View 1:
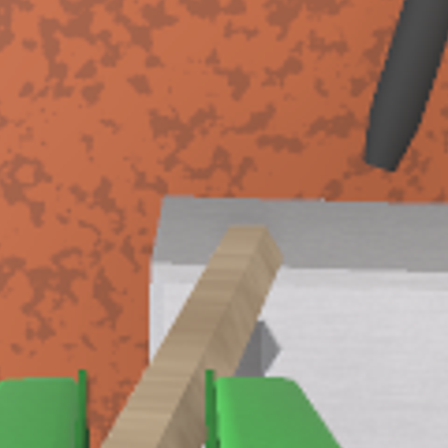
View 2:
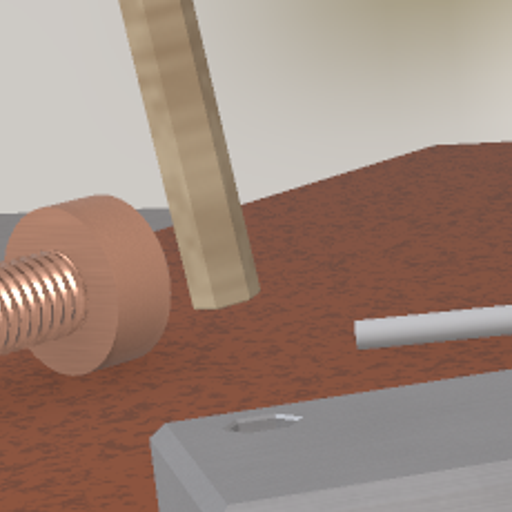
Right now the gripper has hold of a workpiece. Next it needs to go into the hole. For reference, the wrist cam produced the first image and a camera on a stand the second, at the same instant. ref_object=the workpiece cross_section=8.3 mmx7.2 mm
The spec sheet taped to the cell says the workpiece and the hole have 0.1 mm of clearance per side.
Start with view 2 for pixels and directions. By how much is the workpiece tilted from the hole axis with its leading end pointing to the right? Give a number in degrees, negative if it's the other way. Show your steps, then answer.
Leading end at (227, 301)
30 mm back along its center line: (166, 45)
If it were straight, that would be at (196, 39)
The difference has a component of 30.3 px to the left
At about 8.72 px/mm, that's 30.3 / 8.72 = 3.5 mm
Its rear end leans asin(3.5 / 30) = 7° that way, so its leading end points to the right
Final answer: 7
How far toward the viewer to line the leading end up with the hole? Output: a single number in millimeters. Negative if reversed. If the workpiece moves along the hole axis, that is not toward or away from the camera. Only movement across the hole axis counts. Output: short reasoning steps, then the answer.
View 2: leading end at (227, 301), hole at (262, 423)
View 1: leading end at (248, 255), hole at (245, 350)
Let g be the gap along the axis, d the offset away from view 2's camera, and s the offset to the right in view 2
s ≈ -2.3 mm
In view 2 it looks 14.8 mm out along the axis: 0.98 g + 0.21 d = 14.8
In view 1 it looks -11.0 mm out along the axis: 0.28 g - 0.94 d + 0.17 s = -11.0
Solving: g = 11.9 mm, d = 14.8 mm
Final answer: 14.8
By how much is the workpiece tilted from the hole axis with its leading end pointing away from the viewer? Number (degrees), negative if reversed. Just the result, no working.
1
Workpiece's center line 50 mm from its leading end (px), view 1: (185, 380)
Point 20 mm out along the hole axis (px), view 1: (245, 400)
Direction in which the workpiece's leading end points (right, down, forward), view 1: [0.20, -0.16, 0.97]
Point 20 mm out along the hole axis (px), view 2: (241, 248)
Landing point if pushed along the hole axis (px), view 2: (239, 400)
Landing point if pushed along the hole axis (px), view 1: (248, 233)
